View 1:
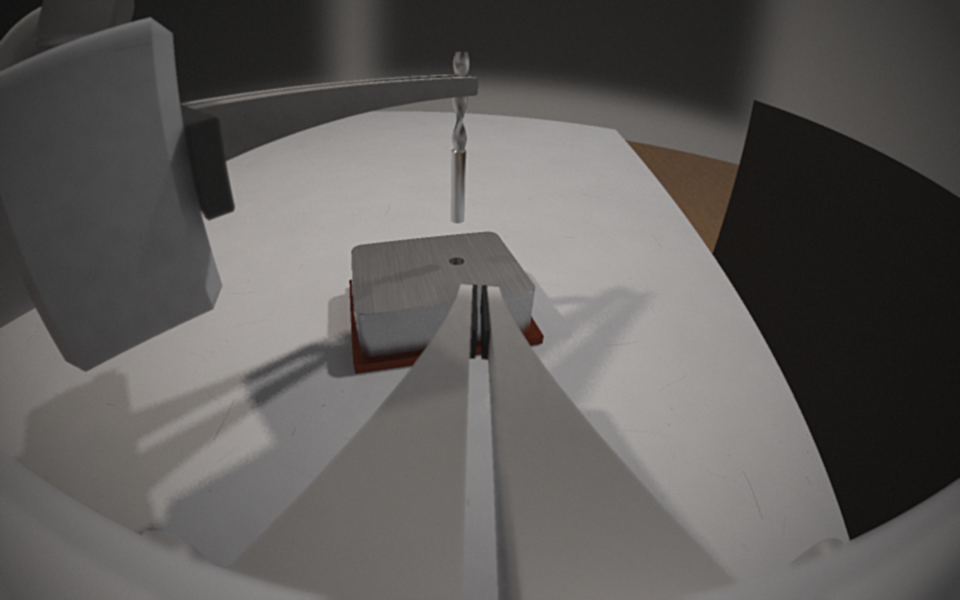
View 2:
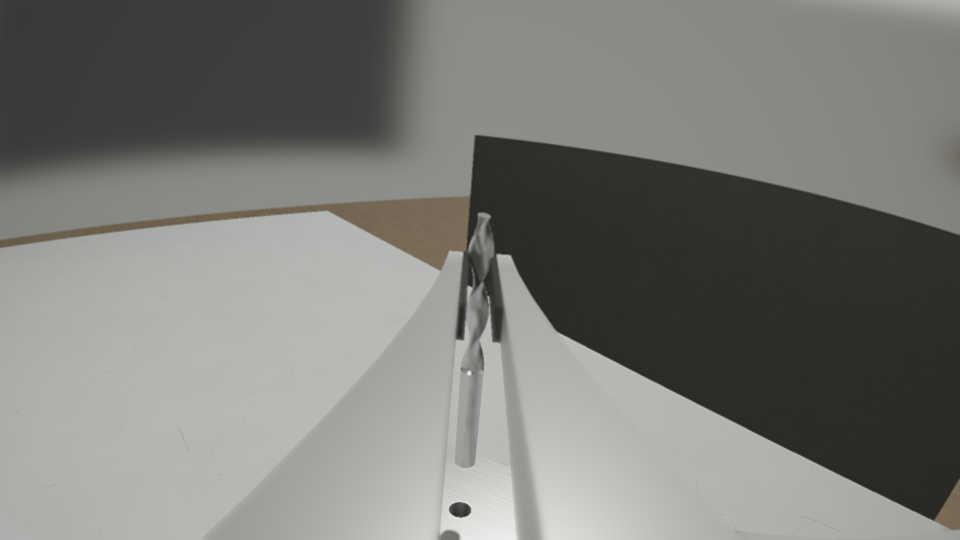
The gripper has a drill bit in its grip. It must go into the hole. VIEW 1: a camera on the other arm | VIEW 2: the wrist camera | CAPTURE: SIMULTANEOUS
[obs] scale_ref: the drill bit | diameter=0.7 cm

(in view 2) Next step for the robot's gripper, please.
It's lined up and straight, so push it straight in.
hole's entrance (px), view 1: [456, 261]
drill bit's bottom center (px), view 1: [457, 221]
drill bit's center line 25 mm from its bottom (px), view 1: [458, 174]
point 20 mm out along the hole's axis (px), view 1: [457, 227]
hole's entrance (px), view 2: [460, 509]
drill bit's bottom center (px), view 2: [464, 462]
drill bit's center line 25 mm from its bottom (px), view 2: [469, 401]
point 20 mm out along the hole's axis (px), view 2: [463, 469]
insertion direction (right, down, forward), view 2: [-0.08, 0.95, 0.30]
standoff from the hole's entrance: 23.3 mm
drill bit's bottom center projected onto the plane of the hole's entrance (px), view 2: [461, 510]
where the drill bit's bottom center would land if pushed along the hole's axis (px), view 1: [456, 261]
